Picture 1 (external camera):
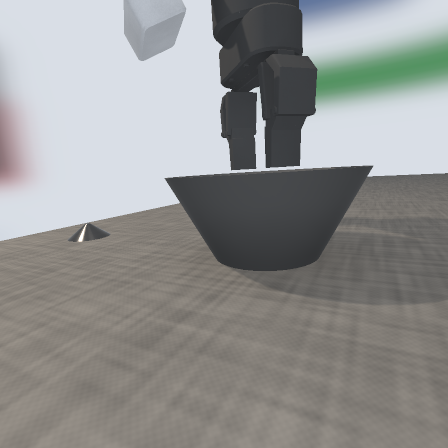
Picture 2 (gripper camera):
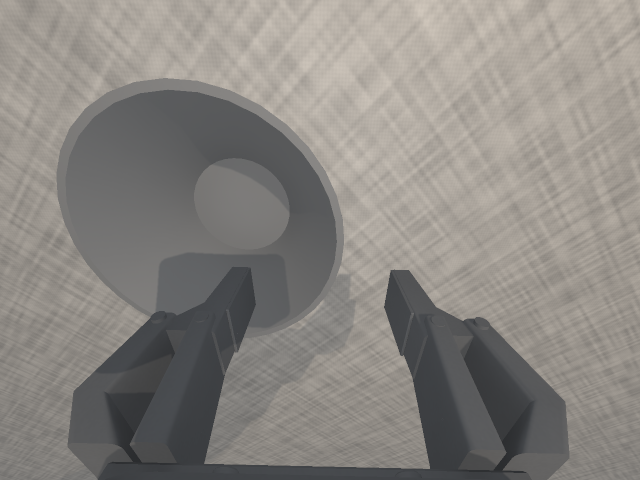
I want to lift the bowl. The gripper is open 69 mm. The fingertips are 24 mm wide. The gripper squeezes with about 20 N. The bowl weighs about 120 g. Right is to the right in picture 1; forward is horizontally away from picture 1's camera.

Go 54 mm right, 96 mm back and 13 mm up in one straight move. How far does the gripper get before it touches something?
All the way
